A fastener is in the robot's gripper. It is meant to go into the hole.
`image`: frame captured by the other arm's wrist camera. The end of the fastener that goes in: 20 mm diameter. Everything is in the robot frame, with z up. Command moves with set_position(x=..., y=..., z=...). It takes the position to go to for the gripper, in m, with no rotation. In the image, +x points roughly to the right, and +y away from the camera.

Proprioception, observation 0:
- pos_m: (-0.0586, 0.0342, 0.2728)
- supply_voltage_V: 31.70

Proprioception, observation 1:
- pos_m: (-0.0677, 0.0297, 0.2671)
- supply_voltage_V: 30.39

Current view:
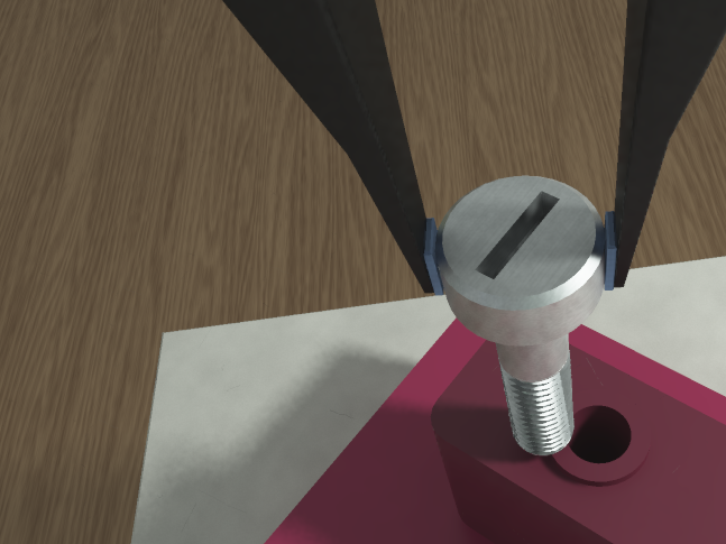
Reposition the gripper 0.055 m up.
set_position(x=-0.0677, y=0.0297, z=0.3221)
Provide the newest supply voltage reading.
30.39 V
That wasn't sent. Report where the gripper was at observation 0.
(-0.0586, 0.0342, 0.2728)
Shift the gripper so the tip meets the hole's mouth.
set_position(x=-0.0501, y=0.0292, z=0.2644)
